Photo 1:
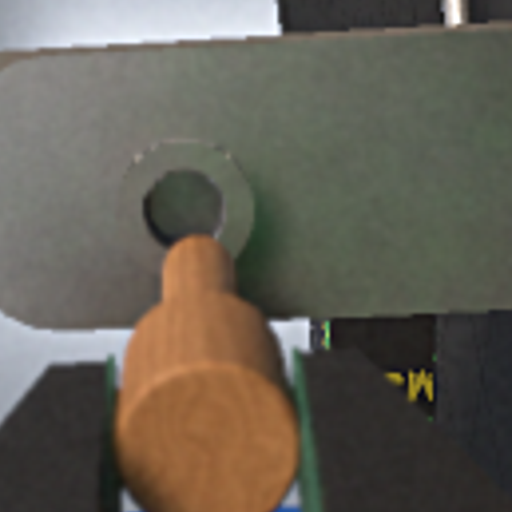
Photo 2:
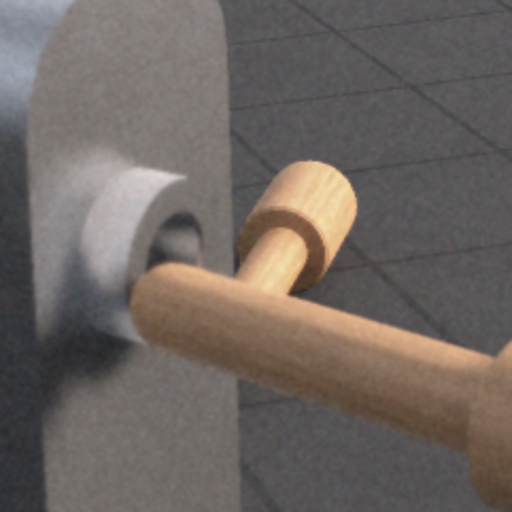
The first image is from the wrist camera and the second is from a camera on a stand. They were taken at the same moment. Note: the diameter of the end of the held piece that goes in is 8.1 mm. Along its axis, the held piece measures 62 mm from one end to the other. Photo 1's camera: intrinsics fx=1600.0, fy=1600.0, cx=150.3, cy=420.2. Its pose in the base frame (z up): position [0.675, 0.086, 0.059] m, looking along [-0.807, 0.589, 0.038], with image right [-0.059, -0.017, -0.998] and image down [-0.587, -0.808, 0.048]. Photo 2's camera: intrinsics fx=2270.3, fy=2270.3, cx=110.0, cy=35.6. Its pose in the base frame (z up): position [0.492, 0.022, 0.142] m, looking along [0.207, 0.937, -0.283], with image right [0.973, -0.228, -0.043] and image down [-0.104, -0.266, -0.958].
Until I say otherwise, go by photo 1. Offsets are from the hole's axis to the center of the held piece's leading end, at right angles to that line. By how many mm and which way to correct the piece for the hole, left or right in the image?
1.7 mm left
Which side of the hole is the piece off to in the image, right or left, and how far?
Right, 1.7 mm
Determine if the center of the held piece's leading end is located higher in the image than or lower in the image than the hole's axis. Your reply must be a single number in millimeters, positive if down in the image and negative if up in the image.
5.9
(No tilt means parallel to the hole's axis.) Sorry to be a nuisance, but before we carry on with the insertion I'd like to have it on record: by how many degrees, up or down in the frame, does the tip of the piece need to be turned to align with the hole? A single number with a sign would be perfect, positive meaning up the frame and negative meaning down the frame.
-7°
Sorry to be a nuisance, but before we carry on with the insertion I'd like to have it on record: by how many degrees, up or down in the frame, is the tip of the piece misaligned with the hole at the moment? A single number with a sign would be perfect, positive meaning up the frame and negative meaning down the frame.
+7°
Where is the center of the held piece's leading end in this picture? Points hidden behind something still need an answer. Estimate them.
[198, 263]
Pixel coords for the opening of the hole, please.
[184, 211]
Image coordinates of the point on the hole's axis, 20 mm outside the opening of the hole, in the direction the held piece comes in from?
[183, 229]
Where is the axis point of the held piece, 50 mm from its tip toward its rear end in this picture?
[205, 402]
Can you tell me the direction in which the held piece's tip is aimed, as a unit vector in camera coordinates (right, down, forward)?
[0.02, -0.33, 0.94]
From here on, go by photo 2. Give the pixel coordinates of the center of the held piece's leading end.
[141, 297]
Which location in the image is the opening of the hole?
[175, 261]
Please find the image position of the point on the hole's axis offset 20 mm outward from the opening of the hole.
[361, 304]
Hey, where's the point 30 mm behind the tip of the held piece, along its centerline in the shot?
[410, 383]
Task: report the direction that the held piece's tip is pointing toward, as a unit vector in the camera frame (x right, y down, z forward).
[-0.74, -0.16, 0.65]
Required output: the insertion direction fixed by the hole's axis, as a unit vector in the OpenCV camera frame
[-0.81, -0.13, 0.57]
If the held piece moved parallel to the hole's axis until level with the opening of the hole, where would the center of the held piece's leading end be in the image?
[138, 297]
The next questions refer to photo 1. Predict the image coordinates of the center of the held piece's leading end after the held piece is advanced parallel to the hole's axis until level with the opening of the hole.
[198, 262]
